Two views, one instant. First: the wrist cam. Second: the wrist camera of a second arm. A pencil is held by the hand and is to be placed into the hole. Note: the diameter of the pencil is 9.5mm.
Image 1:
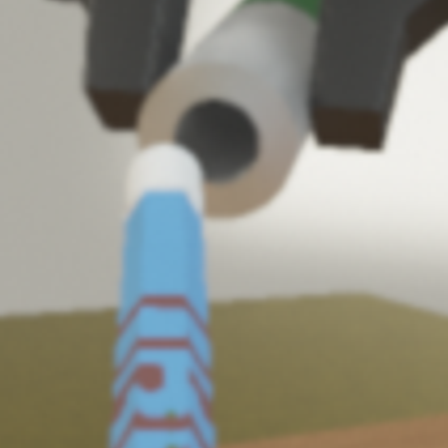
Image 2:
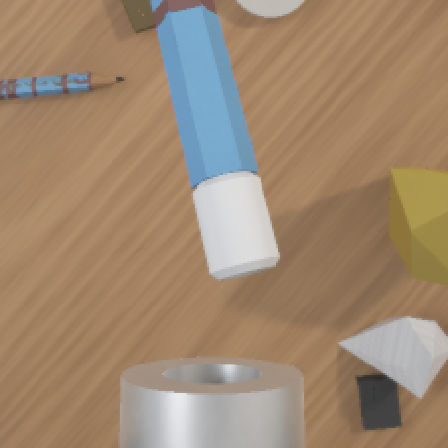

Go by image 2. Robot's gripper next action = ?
Tilt the pencil's back end 13.1 degrees right and 7.1 degrees toward the camera, pivoting on its leading end. Shift the pencil 4.5 mm left and 1.7 mm toward the camera. Then push it straight in.
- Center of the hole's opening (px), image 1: [216, 141]
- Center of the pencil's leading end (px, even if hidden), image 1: [164, 176]
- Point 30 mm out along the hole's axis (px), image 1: [167, 213]
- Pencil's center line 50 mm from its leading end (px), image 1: [162, 397]
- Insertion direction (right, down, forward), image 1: [0.23, -0.25, 0.94]
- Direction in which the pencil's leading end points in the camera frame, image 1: [0.00, -0.38, 0.92]
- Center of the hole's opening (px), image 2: [212, 373]
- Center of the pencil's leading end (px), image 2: [247, 273]
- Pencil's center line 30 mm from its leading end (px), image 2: [197, 65]
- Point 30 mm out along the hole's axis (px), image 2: [212, 132]
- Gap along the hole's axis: 11.6 mm
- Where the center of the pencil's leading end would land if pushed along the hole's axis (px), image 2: [248, 370]
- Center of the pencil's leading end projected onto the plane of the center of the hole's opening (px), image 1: [183, 150]

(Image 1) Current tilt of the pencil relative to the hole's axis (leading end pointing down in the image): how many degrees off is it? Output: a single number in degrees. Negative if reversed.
-7.5

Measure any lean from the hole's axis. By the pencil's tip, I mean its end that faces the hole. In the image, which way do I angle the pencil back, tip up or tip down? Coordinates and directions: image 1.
Tip down

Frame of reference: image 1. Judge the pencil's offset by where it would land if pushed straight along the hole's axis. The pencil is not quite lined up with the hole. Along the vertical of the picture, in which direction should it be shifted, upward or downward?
Upward

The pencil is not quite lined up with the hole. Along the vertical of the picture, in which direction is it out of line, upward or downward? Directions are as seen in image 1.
Downward
